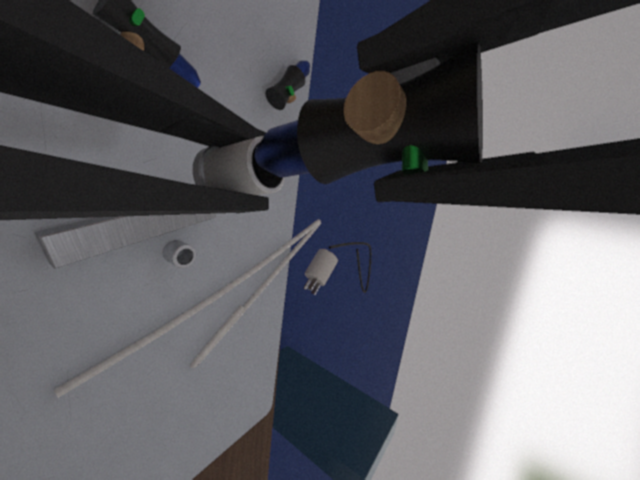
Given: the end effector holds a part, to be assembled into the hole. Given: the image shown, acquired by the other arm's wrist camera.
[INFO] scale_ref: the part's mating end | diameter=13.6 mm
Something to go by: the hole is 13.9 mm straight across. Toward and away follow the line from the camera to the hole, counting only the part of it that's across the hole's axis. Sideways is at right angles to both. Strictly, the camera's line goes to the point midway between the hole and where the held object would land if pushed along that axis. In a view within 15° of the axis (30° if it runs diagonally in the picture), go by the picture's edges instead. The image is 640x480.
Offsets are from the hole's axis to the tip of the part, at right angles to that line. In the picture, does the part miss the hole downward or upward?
It misses upward in the picture.
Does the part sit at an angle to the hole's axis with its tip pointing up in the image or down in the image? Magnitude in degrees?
0.0°
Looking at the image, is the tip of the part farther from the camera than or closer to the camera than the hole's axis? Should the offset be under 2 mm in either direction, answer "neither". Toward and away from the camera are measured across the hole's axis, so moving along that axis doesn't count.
Closer
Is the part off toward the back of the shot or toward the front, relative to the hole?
Toward the front
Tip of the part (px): (264, 156)
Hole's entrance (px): (268, 165)
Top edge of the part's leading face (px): (260, 143)
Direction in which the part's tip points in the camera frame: [-0.84, 0.00, 0.55]
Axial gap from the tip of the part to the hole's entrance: 3.1 mm
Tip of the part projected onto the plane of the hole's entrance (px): (256, 158)
